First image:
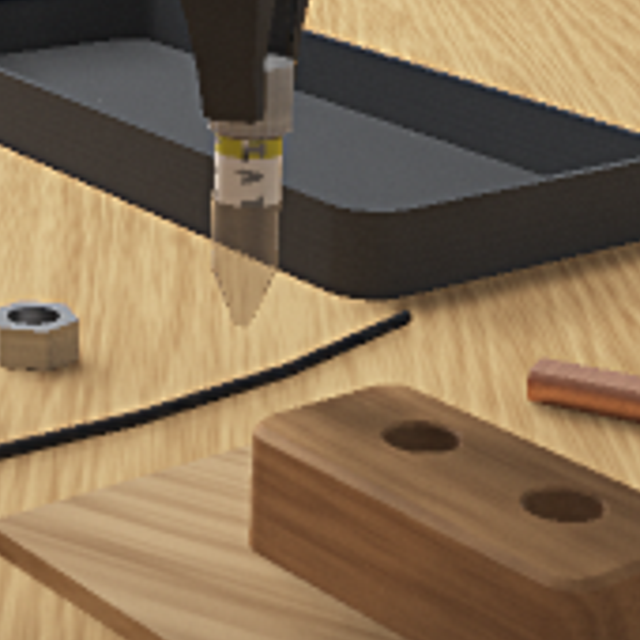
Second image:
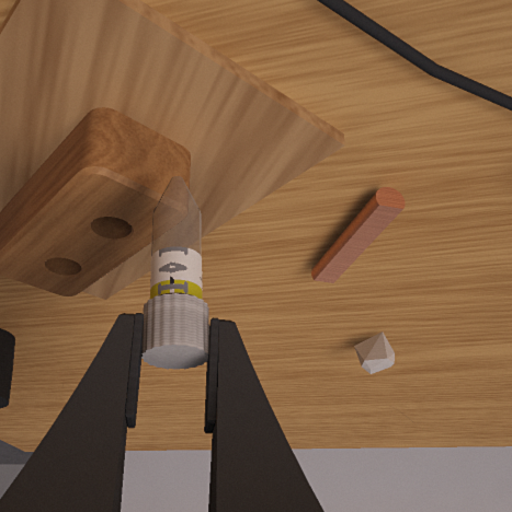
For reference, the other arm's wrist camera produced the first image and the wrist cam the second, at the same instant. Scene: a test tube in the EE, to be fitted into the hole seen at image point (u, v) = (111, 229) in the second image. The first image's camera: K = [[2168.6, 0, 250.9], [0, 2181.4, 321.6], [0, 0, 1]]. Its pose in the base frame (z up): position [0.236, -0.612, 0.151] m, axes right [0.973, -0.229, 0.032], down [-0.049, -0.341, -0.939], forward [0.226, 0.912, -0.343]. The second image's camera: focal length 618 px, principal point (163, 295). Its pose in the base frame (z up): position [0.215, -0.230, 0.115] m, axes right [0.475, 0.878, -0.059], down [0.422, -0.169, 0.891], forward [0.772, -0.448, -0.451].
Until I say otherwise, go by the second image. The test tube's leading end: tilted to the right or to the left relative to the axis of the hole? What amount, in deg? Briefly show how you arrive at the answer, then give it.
Leading end at (177, 179)
30 mm back along its center line: (176, 296)
If it were straight, that would be at (170, 296)
The difference has a component of 6.0 px to the right
At about 4.82 px/mm, that's 6.0 / 4.82 = 1.2 mm
Its rear end leans asin(1.2 / 30) = 2° that way, so its leading end points to the left
=> Left, 2 degrees
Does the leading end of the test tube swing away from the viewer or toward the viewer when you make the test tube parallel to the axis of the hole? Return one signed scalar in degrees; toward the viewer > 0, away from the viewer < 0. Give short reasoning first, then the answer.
If it were straight, the test tube would be seen about 52° from end-on
It's seen about 52° from end-on
Its rear end leans 52 - 52 = 0°
=> 0
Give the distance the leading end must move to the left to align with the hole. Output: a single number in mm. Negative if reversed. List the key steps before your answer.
Leading end at (177, 179), hole at (111, 229)
Gap along the axis ≈ 7.6 mm
Pushed straight in, it lands at (178, 153)
Its miss has a component of 59.7 px to the right
Scale that way ≈ 3.86 px/mm
Offset = 59.7 / 3.86 = 15.5 mm
=> 15.5
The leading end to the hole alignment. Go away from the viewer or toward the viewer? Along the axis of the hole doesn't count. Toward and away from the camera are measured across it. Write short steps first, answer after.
The second image: leading end at (177, 179), hole at (111, 229)
The first image: leading end at (241, 324), hole at (422, 436)
Let g be the gap along the axis, d the offset away from the second image's camera, and s the offset to the right in the second image
s ≈ 15.5 mm
In the second image it looks -13.2 mm out along the axis: 0.84 g + 0.54 d - 0.03 s = -13.2
In the first image it looks -30.8 mm across the axis (right is positive): 0.97 d + 0.25 s = -30.8
Solving: g = 7.8 mm, d = -35.7 mm
=> Away
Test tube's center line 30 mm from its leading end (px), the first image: (249, 145)
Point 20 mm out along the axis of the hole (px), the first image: (430, 314)
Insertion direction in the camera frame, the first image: [-0.03, 0.94, 0.34]
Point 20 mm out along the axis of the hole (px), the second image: (104, 291)
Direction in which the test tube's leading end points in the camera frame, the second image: [0.02, -0.89, 0.45]
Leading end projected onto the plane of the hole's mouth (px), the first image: (240, 367)
